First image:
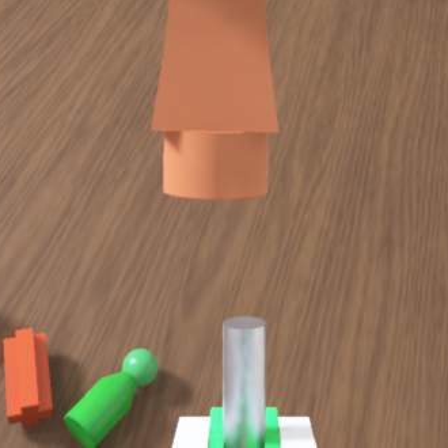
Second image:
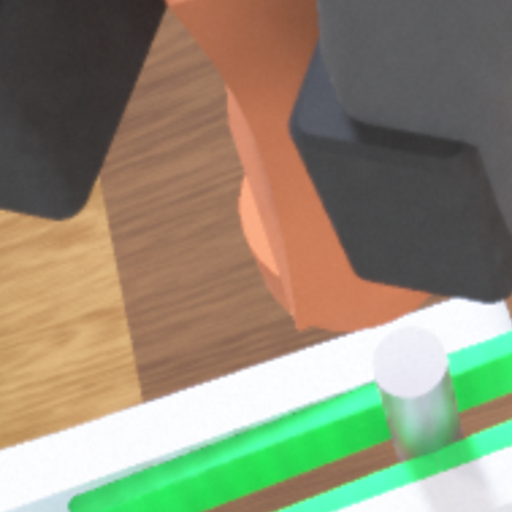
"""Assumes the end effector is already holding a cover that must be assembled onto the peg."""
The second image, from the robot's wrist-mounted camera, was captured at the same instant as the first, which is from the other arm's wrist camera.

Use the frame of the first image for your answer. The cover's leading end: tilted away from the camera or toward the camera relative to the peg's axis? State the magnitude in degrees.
away, 0.5 deg

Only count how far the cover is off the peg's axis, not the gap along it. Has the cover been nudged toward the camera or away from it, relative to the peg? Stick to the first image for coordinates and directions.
Toward it

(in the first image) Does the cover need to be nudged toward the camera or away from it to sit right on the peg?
Away from it

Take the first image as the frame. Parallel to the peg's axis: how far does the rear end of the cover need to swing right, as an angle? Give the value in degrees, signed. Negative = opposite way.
-0.8

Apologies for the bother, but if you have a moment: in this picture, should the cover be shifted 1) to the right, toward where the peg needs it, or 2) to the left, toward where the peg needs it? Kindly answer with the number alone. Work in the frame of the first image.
1

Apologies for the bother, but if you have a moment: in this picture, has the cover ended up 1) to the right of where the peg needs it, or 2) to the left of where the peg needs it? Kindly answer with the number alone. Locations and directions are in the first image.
2

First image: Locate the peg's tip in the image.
(244, 322)

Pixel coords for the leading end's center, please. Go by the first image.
(215, 193)

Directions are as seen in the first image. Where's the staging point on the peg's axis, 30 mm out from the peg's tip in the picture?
(244, 89)

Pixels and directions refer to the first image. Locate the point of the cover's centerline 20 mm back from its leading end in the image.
(217, 36)

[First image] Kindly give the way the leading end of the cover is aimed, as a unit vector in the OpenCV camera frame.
[-0.01, 1.00, 0.00]

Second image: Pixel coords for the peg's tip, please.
(409, 361)

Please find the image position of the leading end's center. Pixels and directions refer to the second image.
(356, 240)

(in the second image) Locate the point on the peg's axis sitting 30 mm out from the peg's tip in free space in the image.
(371, 207)

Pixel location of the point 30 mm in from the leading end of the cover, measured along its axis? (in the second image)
(301, 54)

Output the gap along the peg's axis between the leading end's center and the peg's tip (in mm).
16.8 mm

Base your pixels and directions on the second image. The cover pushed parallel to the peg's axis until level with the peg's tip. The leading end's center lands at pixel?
(379, 323)

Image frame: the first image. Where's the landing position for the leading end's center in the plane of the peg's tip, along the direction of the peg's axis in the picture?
(215, 325)
